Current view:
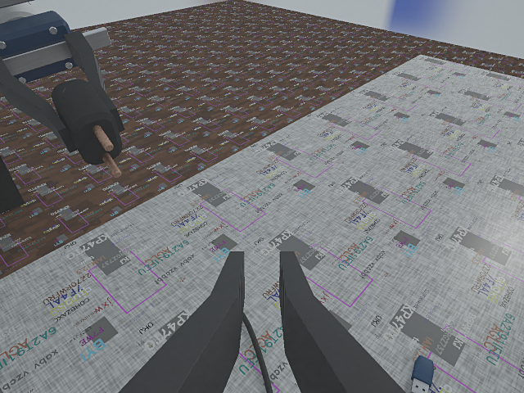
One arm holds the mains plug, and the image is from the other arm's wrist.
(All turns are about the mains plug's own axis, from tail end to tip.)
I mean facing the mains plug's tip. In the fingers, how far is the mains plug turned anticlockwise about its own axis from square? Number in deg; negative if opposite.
-4.2
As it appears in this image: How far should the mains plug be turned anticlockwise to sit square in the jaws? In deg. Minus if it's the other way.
4.2
